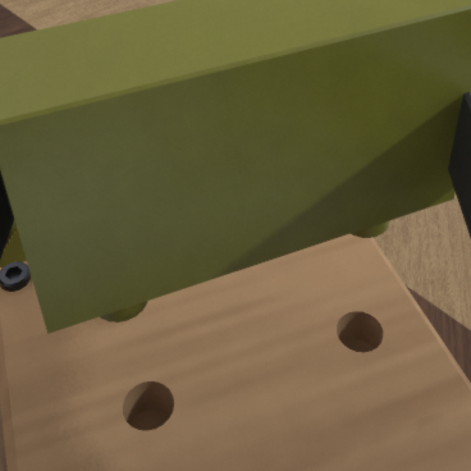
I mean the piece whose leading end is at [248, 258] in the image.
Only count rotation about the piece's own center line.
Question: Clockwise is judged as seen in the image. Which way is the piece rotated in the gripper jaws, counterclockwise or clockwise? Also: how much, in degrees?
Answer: Counterclockwise, 20.4 deg

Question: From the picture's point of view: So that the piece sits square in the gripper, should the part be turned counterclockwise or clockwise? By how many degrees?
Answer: Clockwise, 20.4 deg

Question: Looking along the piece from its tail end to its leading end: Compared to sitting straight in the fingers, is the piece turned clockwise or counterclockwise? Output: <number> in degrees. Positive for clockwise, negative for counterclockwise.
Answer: -20.4
